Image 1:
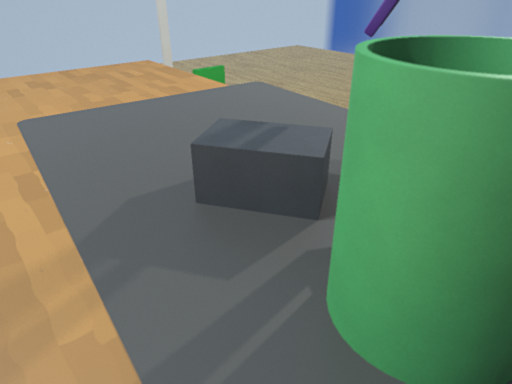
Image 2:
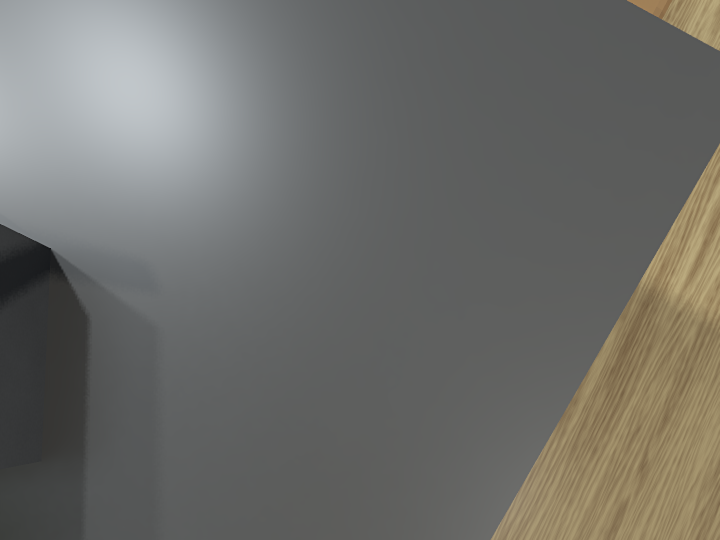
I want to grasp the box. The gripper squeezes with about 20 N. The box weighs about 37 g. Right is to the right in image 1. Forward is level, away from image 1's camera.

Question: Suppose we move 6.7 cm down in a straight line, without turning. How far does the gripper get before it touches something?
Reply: All the way
